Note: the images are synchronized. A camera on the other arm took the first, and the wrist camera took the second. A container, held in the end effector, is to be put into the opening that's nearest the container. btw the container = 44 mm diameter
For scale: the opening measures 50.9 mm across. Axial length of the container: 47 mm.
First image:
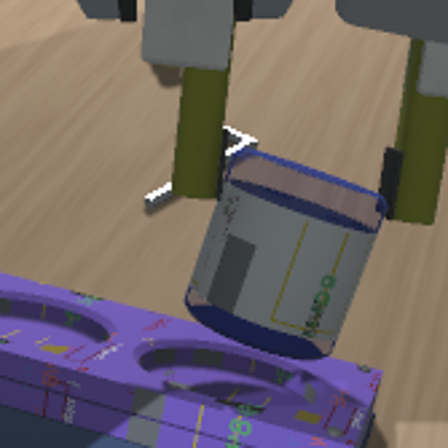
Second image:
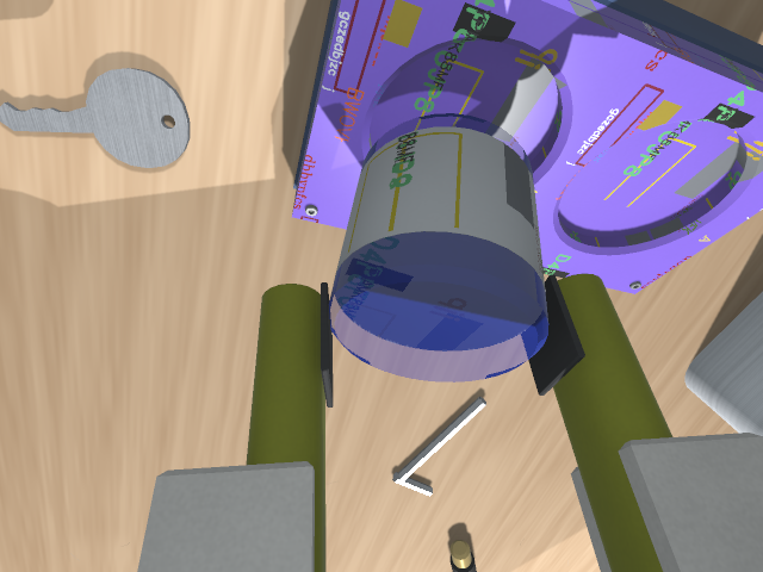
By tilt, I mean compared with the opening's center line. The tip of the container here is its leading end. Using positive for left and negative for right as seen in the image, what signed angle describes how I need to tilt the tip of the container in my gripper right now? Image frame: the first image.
-8°

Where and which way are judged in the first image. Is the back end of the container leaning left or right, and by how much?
Right, 8°

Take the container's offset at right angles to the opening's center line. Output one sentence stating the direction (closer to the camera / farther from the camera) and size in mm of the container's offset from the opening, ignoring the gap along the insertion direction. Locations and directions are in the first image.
The container is 6 mm farther from the camera.

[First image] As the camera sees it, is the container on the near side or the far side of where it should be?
the far side

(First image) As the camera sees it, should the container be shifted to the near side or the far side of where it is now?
the near side

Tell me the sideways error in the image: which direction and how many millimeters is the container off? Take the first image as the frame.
Right, 5 mm

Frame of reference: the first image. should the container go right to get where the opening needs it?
no

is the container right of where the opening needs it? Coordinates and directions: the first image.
yes
